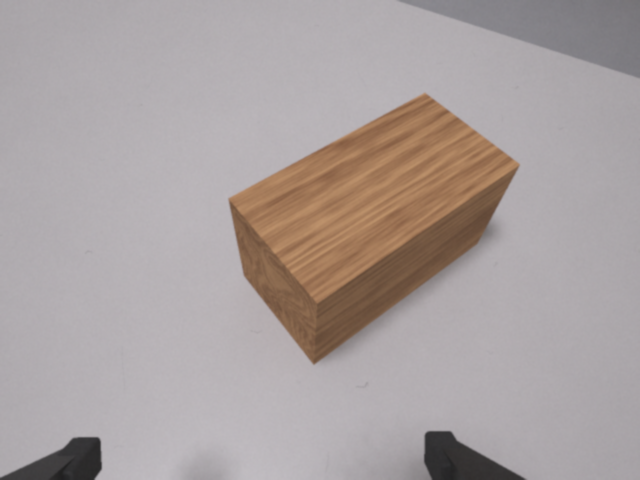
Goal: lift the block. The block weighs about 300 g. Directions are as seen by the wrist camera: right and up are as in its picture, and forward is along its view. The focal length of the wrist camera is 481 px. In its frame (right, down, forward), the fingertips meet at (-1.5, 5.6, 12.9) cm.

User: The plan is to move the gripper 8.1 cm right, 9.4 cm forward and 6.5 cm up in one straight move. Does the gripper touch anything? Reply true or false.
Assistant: true
